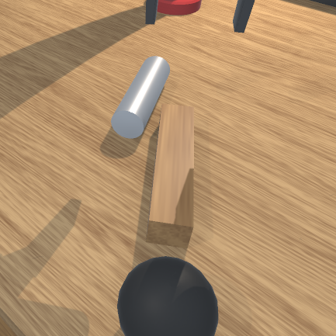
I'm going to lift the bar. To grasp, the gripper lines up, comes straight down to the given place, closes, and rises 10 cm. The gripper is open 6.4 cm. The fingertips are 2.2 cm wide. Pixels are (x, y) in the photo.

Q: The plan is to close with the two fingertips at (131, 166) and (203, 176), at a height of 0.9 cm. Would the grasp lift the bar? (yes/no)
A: yes
